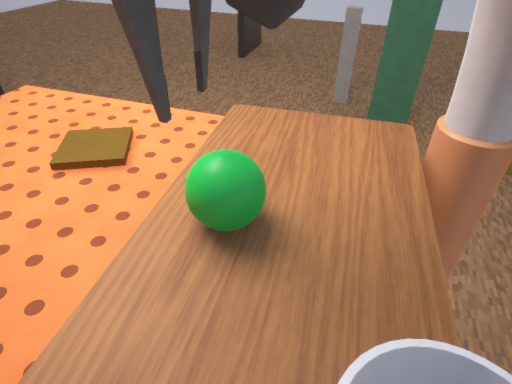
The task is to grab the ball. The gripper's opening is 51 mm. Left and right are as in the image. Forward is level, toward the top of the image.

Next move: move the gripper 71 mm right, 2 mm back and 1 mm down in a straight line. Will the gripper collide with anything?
No.
